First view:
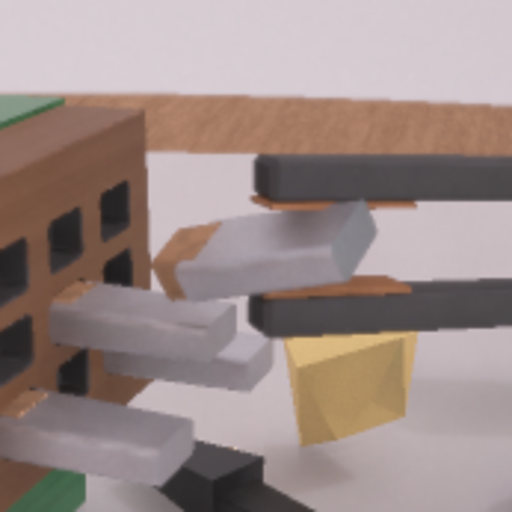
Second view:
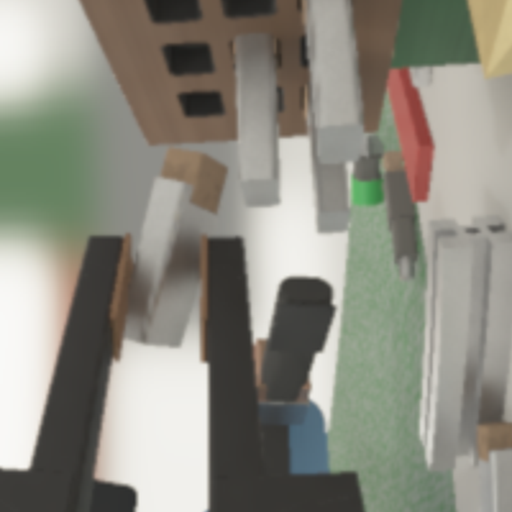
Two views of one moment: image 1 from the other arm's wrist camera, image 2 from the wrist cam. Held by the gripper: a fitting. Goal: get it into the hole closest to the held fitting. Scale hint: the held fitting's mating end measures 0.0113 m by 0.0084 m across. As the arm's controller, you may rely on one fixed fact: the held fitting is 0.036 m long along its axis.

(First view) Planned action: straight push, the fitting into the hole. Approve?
No. Swing the fitting's tail end 12° toward the bottom of the picture and 16° further from the camera, pivoting on its tip. Turn it 18° clockwise, as seen from its tail end. Move the fitting 2.2 mm toward the top of the picture. Then slide it straight in.

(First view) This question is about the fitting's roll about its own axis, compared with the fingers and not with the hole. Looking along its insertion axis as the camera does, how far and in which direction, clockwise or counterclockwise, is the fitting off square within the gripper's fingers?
It's 28° counterclockwise off square in the fingers.

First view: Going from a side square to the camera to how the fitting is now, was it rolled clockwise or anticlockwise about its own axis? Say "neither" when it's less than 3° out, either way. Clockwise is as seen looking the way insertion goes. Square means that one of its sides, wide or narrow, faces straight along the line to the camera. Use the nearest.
Anticlockwise
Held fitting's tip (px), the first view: x=174, y=264
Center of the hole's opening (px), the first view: x=66, y=240
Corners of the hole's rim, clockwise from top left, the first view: x=48, y=224, x=80, y=206, x=83, y=254, x=51, y=274
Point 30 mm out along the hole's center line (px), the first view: x=221, y=257
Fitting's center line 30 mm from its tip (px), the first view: x=320, y=244
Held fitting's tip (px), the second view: x=198, y=157
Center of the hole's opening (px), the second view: x=188, y=59
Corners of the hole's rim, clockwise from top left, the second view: x=161, y=45, x=207, y=42, x=215, y=73, x=171, y=76
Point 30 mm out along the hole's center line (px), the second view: x=187, y=198
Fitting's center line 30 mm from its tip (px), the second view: x=158, y=310
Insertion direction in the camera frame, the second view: [0.00, -0.88, 0.47]
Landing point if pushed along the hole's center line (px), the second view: x=199, y=61
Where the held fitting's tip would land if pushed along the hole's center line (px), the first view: x=64, y=252
